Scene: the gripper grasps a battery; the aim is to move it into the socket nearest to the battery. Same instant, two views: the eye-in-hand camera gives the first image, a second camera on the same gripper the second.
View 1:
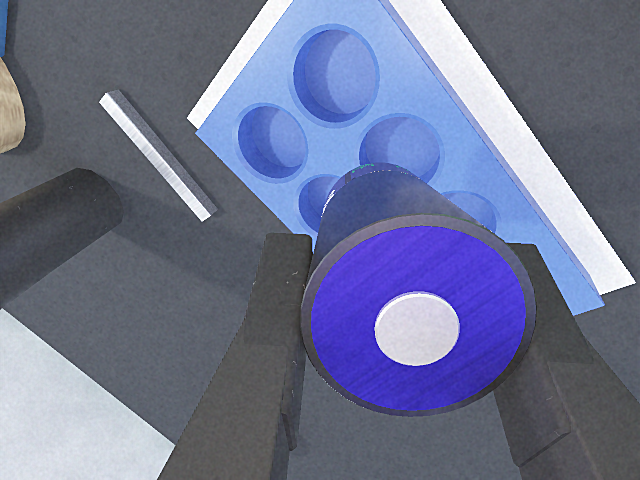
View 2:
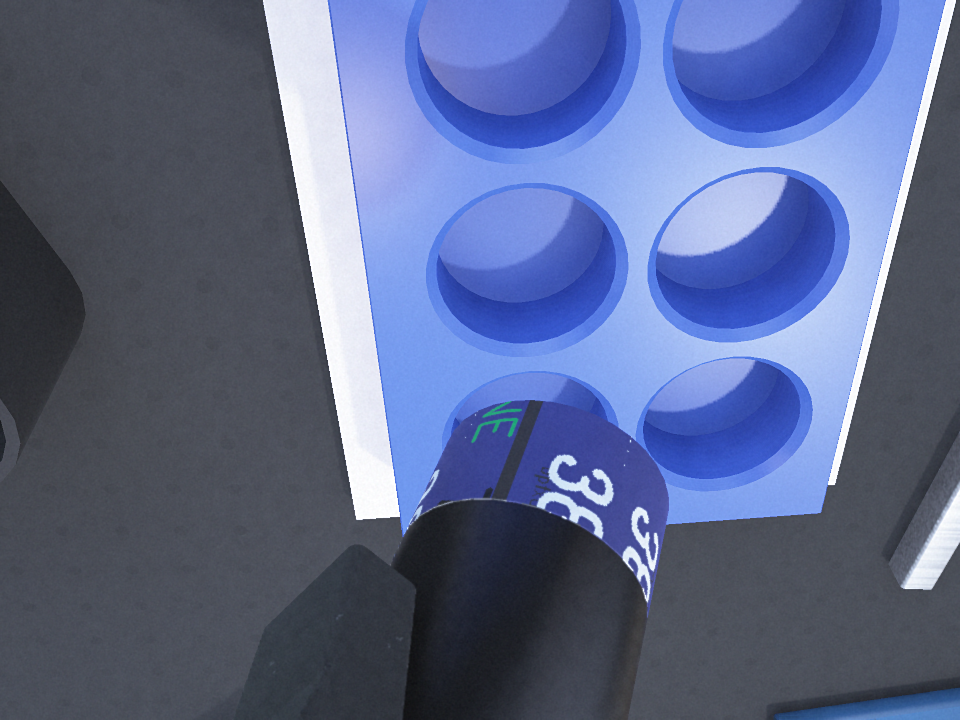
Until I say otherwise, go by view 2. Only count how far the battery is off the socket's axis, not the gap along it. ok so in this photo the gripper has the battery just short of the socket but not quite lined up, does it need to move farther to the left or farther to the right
farther to the right
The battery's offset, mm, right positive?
-2 mm
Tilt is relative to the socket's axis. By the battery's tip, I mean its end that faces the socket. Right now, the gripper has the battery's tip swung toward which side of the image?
Right
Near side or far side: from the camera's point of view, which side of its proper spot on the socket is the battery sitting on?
Far side
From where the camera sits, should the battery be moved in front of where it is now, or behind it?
in front
